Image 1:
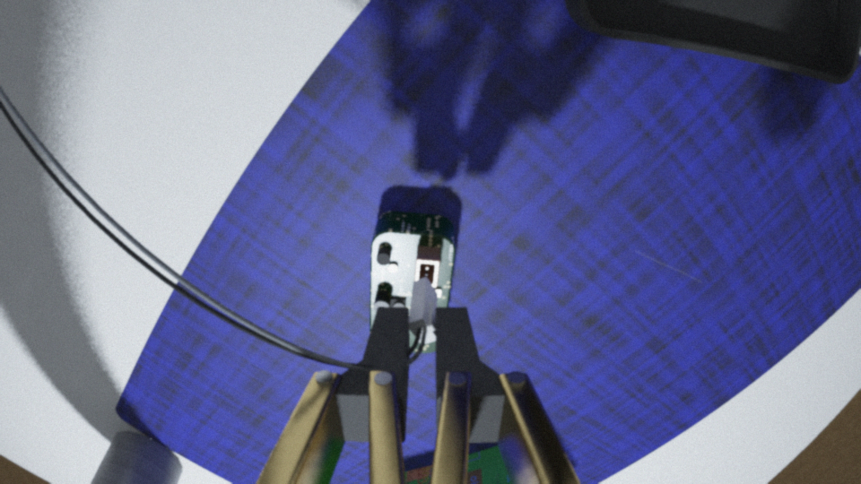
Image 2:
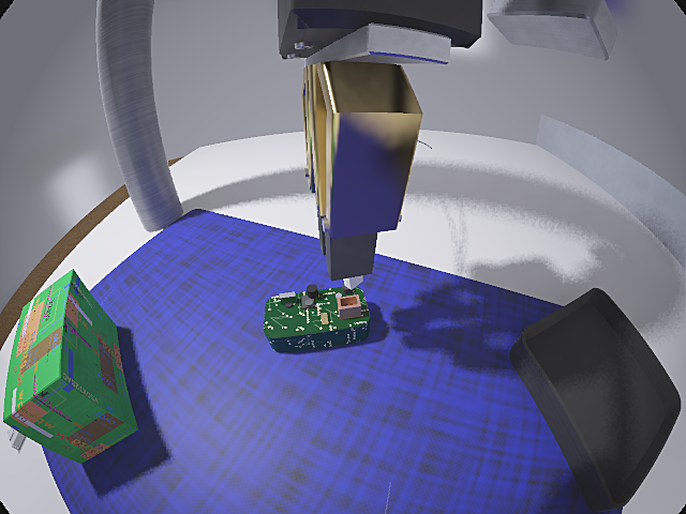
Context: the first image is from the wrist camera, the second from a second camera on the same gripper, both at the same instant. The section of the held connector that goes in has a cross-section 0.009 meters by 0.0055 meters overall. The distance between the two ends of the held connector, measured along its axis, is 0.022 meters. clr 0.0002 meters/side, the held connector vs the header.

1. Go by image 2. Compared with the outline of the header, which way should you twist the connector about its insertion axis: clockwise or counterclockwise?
Twist it clockwise.

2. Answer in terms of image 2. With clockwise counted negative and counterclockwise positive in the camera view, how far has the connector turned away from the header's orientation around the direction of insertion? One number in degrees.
+32°

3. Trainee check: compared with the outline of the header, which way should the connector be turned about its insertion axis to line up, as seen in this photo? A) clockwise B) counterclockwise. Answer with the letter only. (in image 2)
A

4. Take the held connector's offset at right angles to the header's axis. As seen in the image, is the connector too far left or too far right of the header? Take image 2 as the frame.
Too far right

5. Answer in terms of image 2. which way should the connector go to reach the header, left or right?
left

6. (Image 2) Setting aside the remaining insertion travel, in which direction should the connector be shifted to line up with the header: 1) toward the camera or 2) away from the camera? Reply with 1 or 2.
1

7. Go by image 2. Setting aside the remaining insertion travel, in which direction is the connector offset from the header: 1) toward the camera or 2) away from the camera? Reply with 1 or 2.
2

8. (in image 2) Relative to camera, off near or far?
Far

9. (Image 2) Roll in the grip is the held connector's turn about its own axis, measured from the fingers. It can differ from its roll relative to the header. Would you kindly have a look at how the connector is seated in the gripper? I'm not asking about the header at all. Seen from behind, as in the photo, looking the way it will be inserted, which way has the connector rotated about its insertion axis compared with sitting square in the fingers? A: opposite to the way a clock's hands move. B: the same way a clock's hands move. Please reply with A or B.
A

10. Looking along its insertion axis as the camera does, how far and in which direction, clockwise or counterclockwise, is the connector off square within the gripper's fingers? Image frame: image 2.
It's 27° counterclockwise off square in the fingers.
